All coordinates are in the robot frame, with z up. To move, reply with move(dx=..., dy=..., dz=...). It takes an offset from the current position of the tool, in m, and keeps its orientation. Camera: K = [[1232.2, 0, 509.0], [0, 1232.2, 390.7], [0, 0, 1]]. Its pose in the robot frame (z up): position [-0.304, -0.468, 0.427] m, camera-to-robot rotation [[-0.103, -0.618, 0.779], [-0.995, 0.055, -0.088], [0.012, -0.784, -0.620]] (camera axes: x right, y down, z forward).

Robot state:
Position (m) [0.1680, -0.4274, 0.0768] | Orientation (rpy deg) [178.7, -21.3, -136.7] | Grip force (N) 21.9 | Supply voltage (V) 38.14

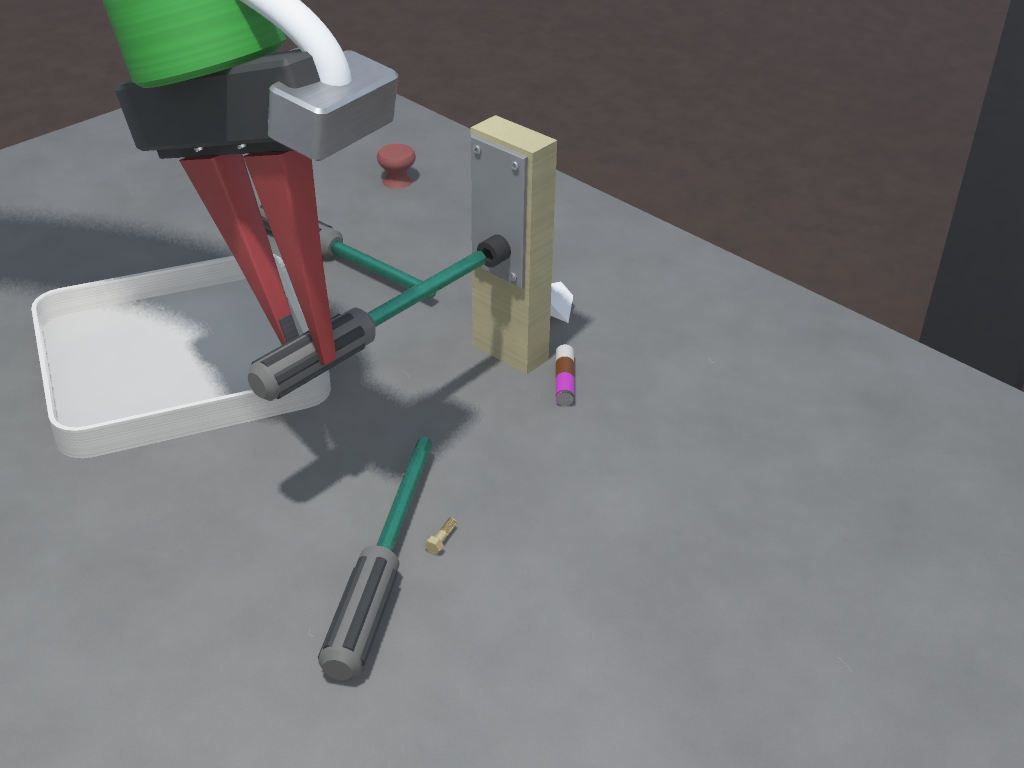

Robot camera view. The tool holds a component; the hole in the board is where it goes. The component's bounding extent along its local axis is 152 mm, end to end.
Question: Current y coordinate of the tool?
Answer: -0.4274
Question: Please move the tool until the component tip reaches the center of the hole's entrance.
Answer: move(dx=0.0013, dy=-0.0032, dz=0.0002)
